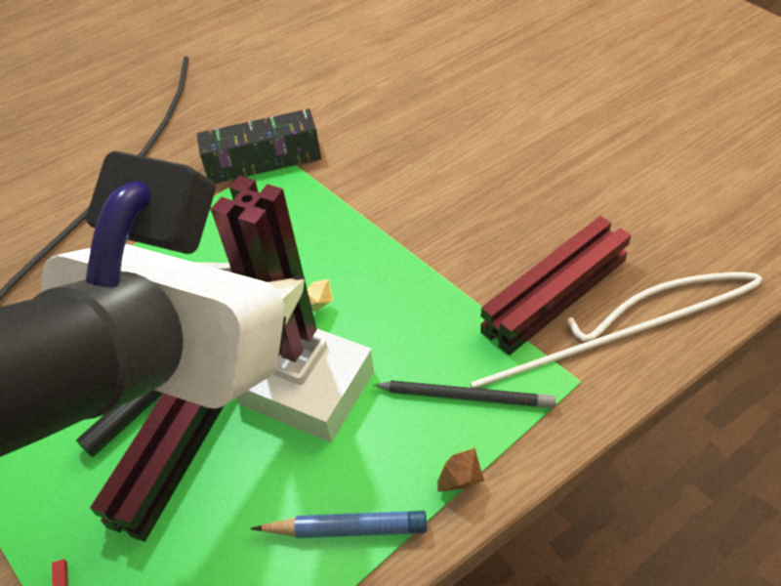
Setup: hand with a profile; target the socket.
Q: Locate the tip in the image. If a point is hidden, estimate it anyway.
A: (287, 339)
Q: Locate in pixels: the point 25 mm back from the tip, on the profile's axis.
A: (281, 316)
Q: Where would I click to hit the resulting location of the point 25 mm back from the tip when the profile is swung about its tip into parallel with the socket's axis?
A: (281, 316)
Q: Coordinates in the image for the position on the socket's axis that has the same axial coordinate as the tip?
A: (288, 341)
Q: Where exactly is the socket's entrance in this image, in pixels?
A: (290, 348)
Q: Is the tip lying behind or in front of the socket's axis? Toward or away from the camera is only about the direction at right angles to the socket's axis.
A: behind
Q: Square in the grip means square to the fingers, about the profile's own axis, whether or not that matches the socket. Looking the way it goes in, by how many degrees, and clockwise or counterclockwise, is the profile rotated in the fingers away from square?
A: It's rotated 5° clockwise away from square.
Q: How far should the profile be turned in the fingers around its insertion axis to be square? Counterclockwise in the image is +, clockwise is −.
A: 5°
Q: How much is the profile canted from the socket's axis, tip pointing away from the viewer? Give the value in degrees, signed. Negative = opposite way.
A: 0
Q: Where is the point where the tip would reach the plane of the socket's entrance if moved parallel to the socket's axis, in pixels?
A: (289, 346)
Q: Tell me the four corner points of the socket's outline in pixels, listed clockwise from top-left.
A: (283, 326), (320, 339), (298, 372), (260, 358)
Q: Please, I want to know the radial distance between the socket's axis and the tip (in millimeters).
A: 2.3 mm
